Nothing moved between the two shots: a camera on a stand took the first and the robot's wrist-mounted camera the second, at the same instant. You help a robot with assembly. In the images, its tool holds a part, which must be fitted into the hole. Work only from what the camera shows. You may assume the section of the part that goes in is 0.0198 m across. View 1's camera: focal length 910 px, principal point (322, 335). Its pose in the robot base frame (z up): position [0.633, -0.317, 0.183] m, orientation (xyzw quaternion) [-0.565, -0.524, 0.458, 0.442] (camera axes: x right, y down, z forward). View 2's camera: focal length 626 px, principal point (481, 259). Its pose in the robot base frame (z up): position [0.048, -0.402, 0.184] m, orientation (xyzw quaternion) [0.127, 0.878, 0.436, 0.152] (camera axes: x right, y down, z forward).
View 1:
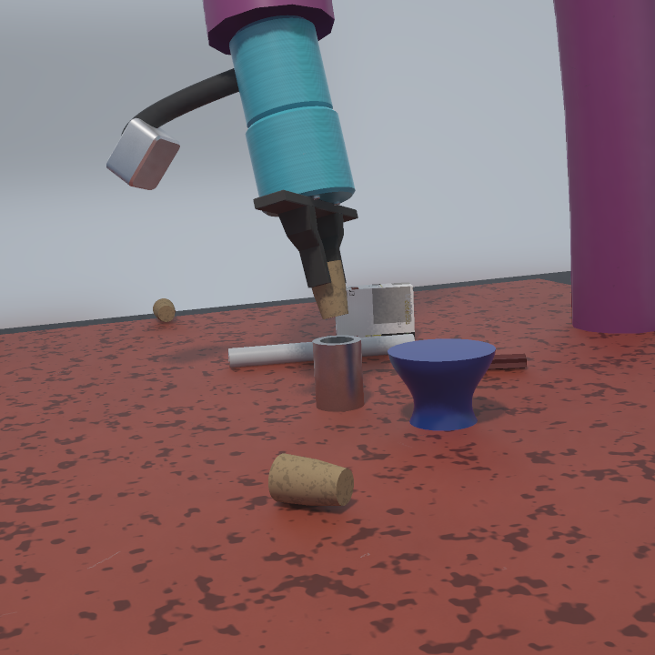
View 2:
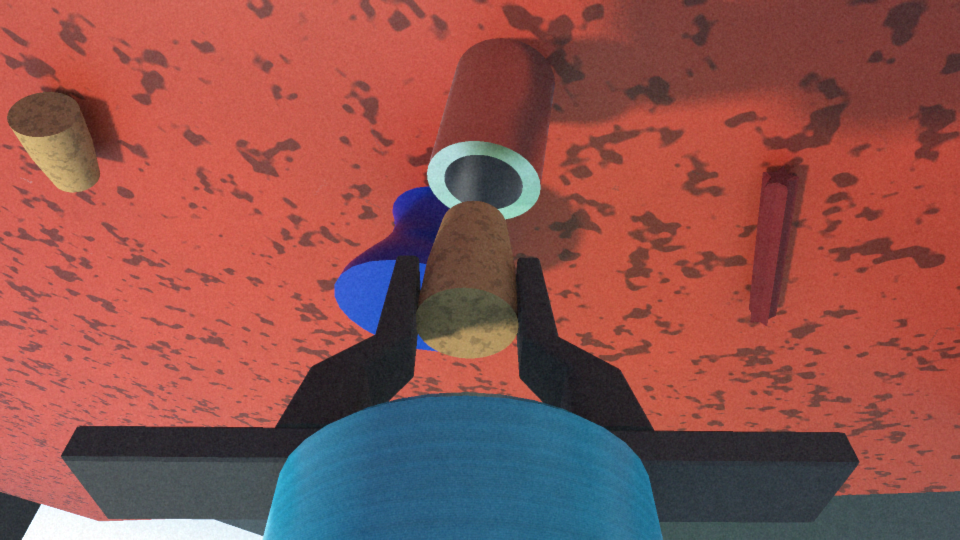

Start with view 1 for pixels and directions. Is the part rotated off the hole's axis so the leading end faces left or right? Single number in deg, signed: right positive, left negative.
10.0
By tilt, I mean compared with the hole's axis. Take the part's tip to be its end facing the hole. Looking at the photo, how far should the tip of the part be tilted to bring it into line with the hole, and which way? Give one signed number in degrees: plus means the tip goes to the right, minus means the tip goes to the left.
-10.0°
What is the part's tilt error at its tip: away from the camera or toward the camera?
The tip is off by 10.4° toward the camera.
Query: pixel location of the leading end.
(335, 316)
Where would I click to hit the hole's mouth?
(336, 340)
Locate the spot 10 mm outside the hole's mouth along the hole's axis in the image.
(335, 323)
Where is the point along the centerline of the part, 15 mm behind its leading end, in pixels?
(329, 291)
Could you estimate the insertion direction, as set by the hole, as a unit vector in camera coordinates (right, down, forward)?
[0.05, 0.98, 0.19]
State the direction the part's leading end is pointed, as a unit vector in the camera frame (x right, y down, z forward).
[0.22, 0.97, 0.01]
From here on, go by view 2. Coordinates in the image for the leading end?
(474, 227)
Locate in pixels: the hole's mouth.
(483, 183)
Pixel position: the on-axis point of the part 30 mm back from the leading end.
(466, 319)
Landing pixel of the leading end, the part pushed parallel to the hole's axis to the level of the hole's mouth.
(483, 183)
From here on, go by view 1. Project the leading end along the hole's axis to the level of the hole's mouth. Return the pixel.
(336, 340)
